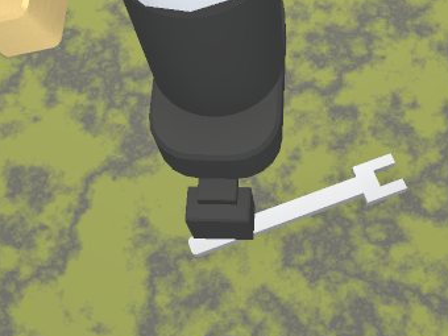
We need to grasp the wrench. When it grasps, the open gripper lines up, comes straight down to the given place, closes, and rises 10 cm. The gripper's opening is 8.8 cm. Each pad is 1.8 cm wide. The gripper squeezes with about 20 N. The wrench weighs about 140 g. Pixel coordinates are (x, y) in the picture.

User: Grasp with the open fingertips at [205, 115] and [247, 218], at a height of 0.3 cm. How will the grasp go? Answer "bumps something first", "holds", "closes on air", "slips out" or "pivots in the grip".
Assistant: bumps something first
